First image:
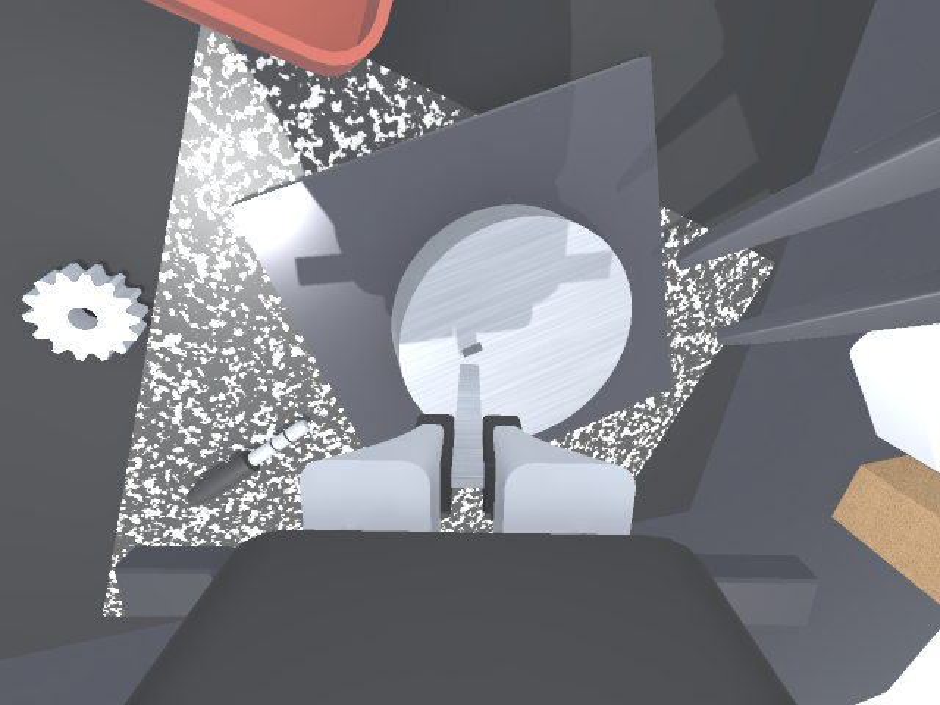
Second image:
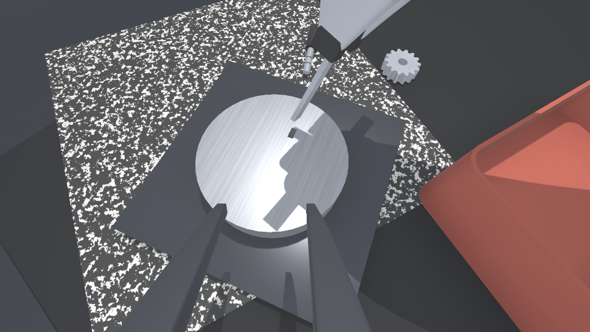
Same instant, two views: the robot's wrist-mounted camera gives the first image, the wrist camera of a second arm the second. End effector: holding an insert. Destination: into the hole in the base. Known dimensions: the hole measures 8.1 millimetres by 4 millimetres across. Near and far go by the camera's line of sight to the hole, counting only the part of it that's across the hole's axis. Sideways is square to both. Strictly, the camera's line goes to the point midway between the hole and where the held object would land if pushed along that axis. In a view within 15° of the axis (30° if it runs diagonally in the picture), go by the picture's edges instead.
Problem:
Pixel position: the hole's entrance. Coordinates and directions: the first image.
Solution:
[472, 349]
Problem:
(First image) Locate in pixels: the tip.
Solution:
[469, 368]
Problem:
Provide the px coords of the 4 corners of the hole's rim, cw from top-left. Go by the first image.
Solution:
[461, 349], [480, 341], [482, 350], [464, 357]
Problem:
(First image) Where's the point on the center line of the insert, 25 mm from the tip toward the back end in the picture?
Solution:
[469, 392]
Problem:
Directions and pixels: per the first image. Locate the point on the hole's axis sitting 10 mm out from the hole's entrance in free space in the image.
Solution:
[479, 361]
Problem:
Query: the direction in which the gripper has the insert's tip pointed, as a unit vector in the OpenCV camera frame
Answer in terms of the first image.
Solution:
[0.00, -0.29, 0.96]
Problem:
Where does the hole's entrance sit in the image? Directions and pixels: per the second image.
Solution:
[292, 133]
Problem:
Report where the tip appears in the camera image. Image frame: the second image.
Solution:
[295, 118]
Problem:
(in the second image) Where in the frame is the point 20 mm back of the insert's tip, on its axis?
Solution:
[307, 97]
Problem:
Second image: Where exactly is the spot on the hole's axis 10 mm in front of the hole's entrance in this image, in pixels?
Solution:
[292, 125]
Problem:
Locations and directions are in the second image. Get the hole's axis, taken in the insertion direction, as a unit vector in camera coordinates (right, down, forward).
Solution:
[-0.02, 0.41, 0.91]
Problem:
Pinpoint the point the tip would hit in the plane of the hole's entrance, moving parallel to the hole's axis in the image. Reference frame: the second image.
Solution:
[295, 127]
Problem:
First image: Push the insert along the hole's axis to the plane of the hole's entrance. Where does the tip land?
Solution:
[461, 354]
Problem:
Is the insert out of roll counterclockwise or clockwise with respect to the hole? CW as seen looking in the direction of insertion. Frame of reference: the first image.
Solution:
clockwise
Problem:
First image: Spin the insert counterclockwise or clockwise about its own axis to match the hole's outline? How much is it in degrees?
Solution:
19 degrees counterclockwise
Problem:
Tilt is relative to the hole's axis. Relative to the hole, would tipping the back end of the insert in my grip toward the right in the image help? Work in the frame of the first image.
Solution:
Yes
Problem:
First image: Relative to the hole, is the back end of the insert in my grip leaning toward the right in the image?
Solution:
No
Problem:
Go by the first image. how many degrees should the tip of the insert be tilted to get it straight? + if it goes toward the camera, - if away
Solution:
+18°
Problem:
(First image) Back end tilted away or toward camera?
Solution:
toward
